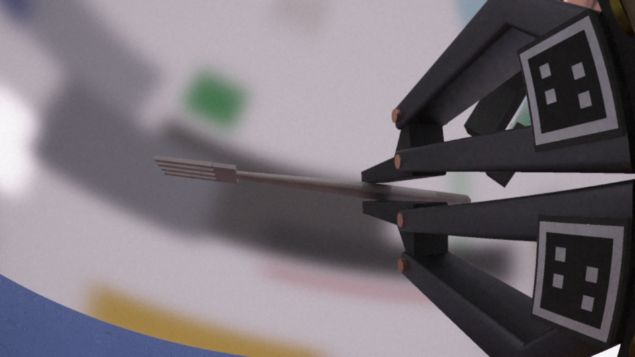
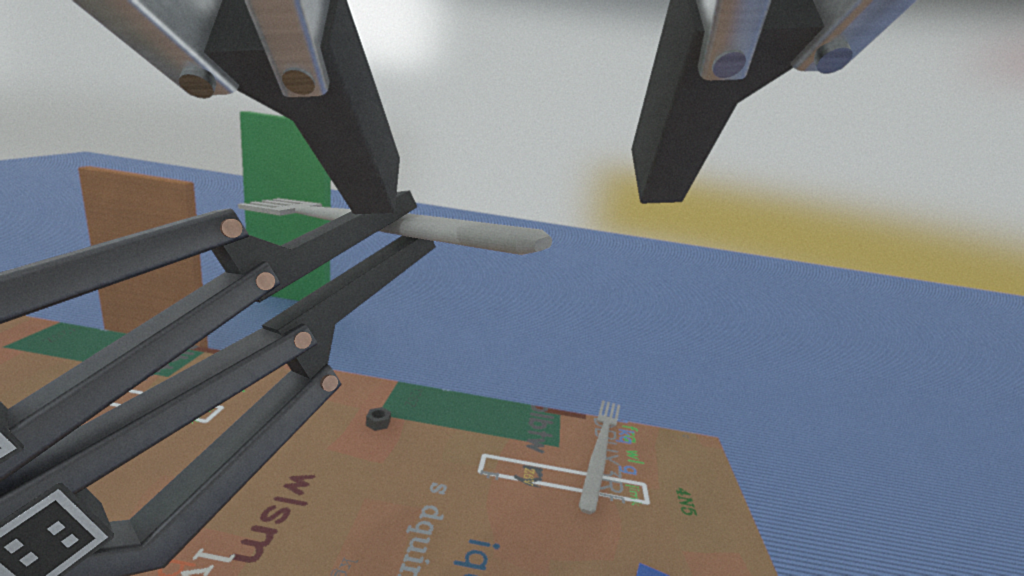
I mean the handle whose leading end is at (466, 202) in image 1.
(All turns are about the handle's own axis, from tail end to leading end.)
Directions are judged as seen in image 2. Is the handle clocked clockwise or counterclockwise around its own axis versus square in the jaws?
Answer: Clockwise
